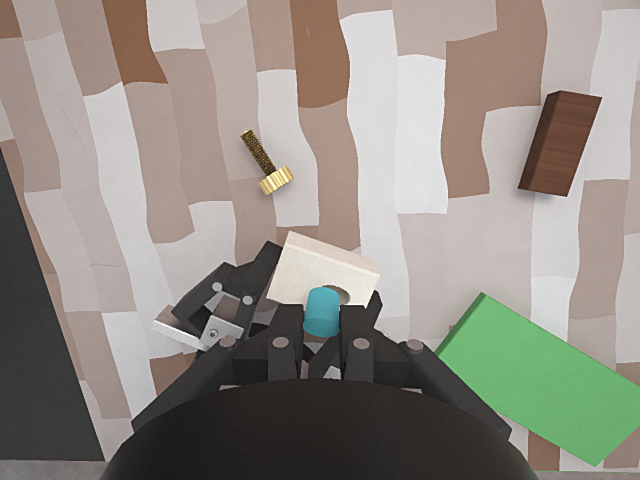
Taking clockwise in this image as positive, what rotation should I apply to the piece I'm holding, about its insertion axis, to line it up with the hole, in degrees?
+11°
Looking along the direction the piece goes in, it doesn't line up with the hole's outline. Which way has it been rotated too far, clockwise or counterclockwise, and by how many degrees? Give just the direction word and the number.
counterclockwise 11
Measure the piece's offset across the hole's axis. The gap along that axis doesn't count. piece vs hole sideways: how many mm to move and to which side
4.3 mm, right
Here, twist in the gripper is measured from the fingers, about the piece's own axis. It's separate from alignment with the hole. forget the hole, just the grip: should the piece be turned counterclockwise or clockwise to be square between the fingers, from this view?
counterclockwise
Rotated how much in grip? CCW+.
-8°
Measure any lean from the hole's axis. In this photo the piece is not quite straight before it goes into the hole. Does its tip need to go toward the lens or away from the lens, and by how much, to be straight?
Toward the lens, 2°
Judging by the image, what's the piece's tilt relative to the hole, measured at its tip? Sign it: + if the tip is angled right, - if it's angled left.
3°
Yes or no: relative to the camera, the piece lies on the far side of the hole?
No
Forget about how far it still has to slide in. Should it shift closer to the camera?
No
